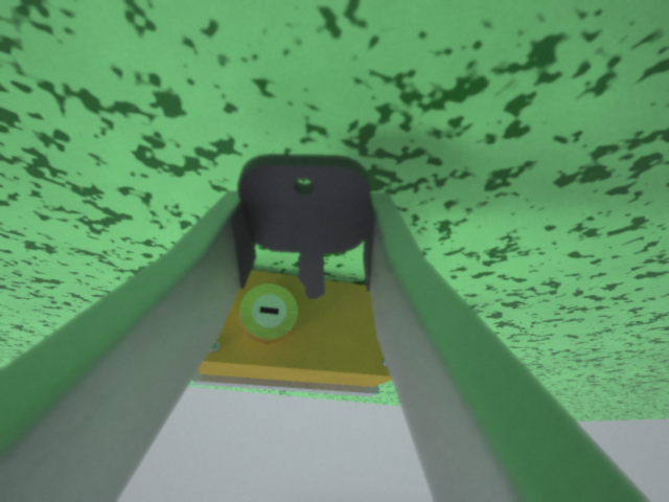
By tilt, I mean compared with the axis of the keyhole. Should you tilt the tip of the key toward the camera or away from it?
away
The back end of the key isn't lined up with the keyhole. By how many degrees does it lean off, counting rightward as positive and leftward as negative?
-17°
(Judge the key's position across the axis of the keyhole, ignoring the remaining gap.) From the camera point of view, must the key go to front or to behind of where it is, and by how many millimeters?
To behind, 1.5 mm
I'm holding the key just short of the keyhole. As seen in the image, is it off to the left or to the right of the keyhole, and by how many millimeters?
To the right, 11.2 mm
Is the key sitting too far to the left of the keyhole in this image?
No
